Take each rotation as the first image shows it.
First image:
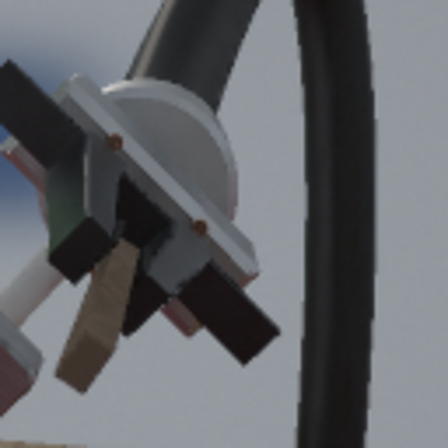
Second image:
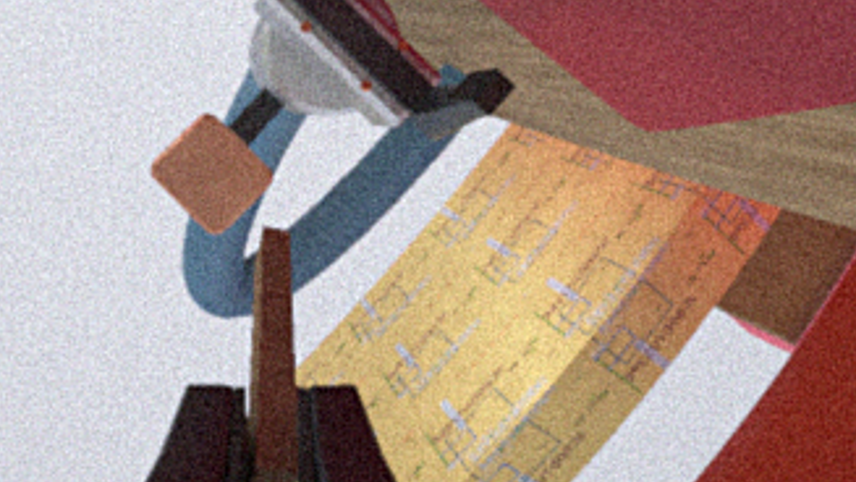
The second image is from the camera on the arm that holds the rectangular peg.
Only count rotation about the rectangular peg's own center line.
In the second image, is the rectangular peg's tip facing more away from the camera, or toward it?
Away
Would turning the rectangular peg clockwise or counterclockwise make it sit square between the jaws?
Clockwise
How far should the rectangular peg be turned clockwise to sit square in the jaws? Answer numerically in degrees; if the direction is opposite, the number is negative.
11
